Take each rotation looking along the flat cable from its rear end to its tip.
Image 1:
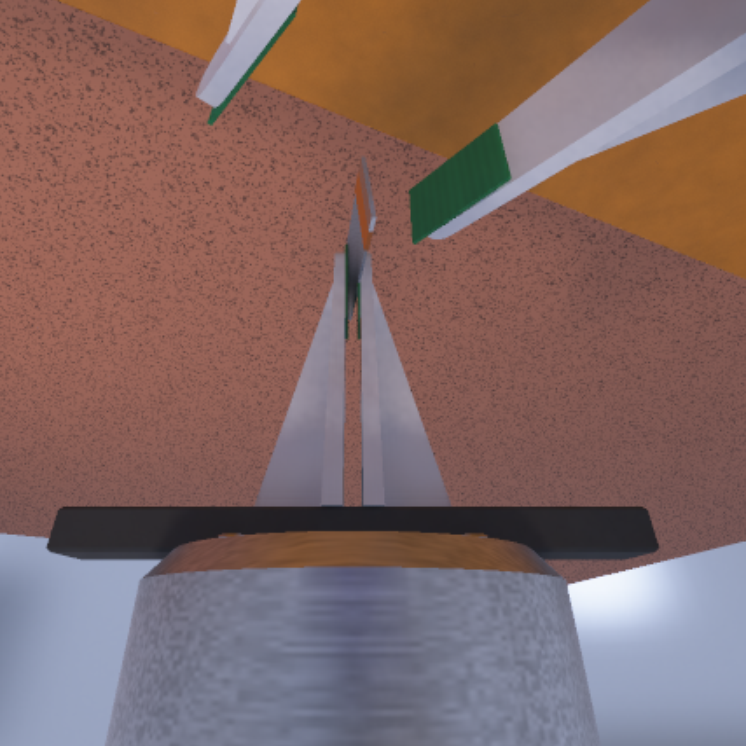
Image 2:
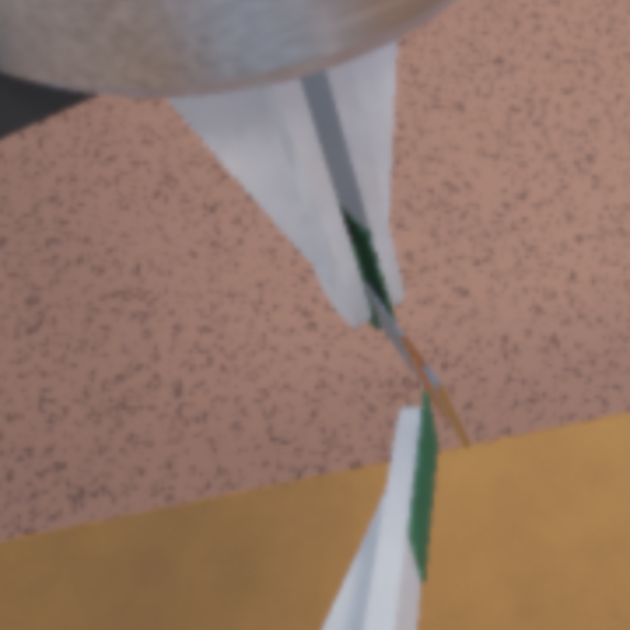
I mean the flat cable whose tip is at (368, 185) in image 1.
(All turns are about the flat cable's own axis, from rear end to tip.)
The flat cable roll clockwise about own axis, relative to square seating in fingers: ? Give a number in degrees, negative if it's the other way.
7
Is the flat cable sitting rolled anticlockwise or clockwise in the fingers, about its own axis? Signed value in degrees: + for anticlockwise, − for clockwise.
-7
